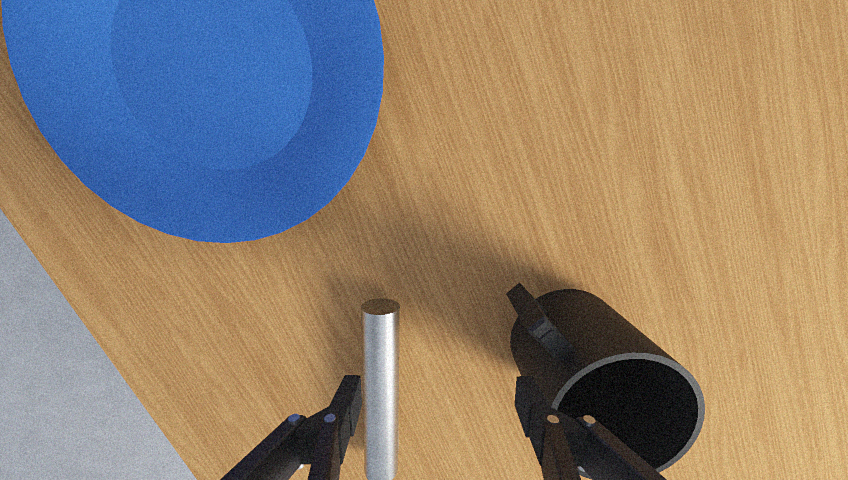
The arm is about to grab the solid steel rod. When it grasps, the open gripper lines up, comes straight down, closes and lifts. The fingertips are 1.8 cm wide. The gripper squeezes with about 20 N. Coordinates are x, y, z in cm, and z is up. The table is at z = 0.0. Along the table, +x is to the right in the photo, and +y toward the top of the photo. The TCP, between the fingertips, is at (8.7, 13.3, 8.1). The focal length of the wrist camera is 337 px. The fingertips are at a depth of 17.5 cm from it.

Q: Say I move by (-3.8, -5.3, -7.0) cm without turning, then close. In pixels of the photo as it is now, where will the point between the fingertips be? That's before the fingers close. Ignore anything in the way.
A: (384, 388)

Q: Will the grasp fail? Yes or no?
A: No

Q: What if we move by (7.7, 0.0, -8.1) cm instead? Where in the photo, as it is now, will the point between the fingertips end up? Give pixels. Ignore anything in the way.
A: (537, 318)

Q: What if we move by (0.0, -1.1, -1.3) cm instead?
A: (437, 391)
